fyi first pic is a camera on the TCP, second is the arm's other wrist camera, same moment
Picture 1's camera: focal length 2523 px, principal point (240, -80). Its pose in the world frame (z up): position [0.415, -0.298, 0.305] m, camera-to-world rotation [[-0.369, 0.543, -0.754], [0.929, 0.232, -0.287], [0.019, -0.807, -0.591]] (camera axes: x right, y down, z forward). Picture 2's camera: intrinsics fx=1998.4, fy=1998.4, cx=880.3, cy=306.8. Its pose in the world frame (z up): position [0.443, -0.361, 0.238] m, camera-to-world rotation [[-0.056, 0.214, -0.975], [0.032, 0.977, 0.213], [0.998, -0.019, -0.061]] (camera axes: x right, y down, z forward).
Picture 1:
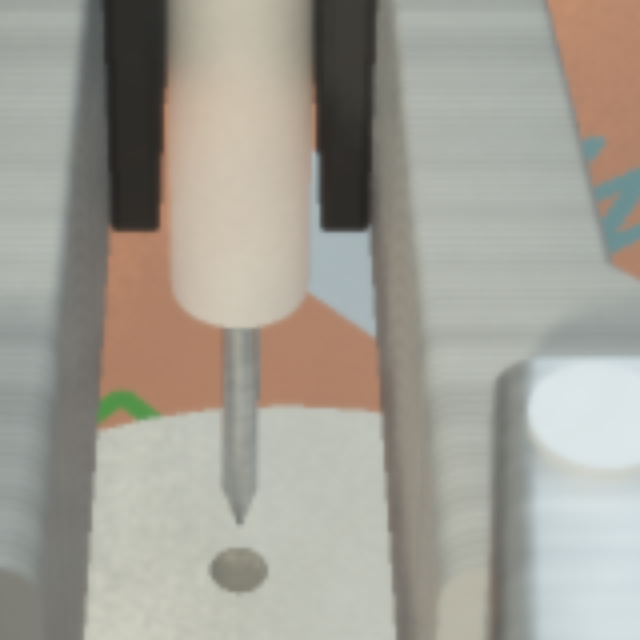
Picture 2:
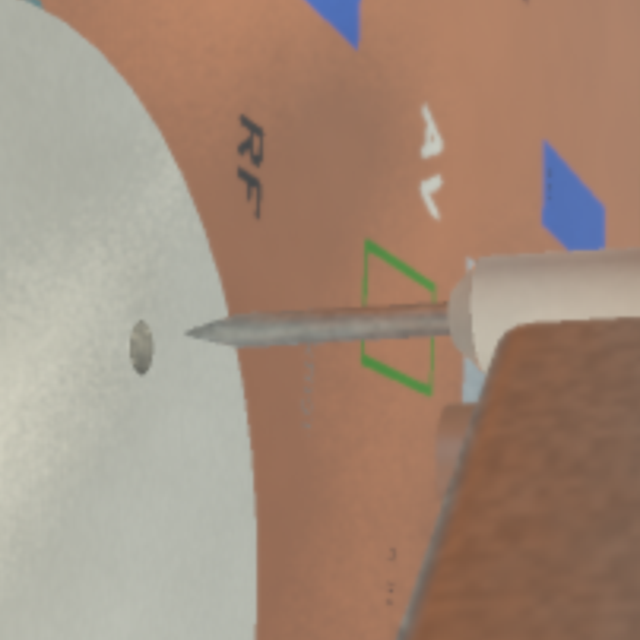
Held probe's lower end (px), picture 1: (239, 523)
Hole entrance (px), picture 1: (238, 569)
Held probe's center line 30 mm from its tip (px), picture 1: (239, 132)
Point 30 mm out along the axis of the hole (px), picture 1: (249, 200)
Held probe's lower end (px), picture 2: (186, 333)
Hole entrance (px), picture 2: (141, 347)
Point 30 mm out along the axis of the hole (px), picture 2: (608, 339)
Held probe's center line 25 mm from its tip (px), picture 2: (572, 311)
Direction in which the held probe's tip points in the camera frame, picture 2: [-1.00, 0.06, 0.04]
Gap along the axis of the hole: 2.4 mm
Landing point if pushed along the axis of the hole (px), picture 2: (150, 334)
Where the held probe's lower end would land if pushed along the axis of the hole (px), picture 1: (239, 549)
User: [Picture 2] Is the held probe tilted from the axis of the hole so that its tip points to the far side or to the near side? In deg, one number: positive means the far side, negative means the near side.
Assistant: -1
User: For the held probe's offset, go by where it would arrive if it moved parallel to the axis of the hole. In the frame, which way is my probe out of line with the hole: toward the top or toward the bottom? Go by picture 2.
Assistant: top
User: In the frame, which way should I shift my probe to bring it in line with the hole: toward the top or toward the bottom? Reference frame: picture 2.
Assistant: bottom
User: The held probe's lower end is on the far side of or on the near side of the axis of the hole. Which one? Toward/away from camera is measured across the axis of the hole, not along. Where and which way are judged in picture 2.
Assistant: Far side
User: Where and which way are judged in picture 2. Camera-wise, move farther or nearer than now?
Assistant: Nearer
